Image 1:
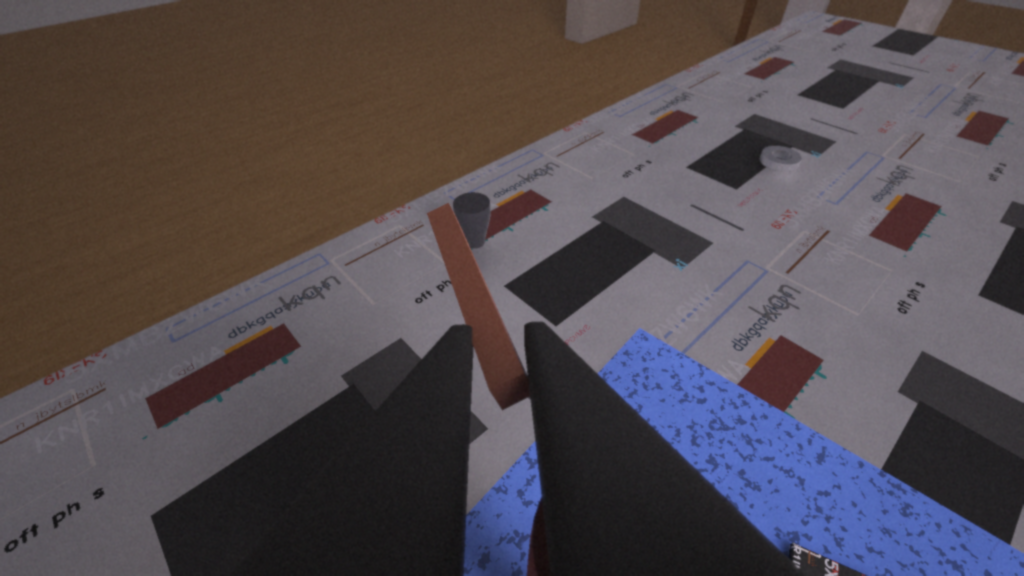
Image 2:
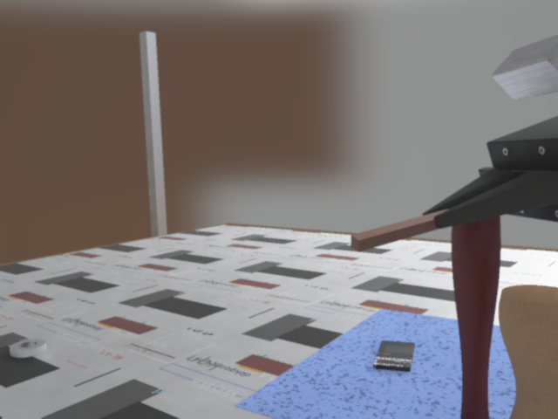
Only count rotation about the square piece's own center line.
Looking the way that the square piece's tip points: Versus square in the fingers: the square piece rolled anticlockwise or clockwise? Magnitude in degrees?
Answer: 19° anticlockwise

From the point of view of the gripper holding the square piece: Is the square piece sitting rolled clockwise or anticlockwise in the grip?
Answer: anticlockwise

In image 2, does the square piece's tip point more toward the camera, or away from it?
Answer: toward

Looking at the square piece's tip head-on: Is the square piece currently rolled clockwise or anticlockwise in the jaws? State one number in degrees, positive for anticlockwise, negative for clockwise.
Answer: -19
